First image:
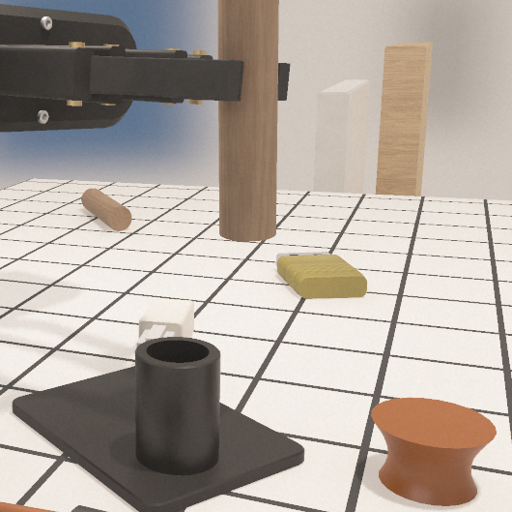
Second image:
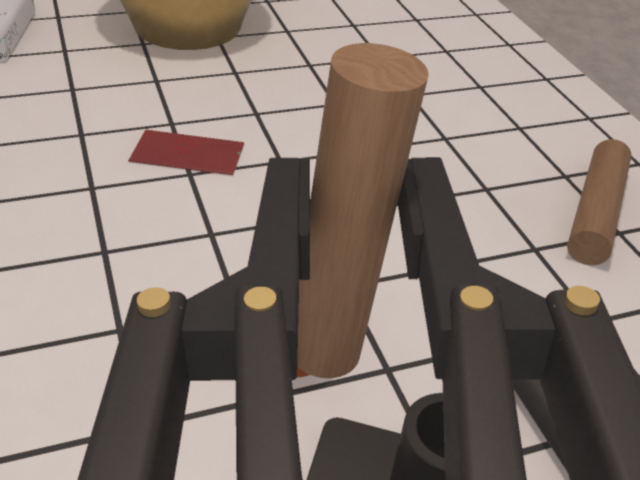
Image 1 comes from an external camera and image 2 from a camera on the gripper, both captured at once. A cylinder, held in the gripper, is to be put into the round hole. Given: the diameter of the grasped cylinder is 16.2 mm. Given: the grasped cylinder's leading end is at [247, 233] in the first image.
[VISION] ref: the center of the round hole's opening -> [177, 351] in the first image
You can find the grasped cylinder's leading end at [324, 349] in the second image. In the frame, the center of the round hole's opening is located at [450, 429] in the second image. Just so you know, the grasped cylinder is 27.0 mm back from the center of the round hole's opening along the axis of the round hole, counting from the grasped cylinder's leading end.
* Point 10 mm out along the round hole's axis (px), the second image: [458, 404]

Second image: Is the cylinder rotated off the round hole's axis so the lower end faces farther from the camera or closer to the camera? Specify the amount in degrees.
1° closer
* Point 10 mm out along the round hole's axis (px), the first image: [177, 316]

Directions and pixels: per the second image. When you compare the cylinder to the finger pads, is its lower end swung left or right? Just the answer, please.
Left
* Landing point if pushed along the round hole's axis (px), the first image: [245, 320]
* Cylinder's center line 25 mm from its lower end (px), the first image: [247, 149]

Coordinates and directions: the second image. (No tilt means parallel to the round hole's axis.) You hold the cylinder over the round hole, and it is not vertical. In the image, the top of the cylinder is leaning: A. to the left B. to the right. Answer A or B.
B
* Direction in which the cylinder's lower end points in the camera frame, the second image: [-0.13, 0.75, 0.65]
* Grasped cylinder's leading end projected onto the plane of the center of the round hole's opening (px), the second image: [316, 421]
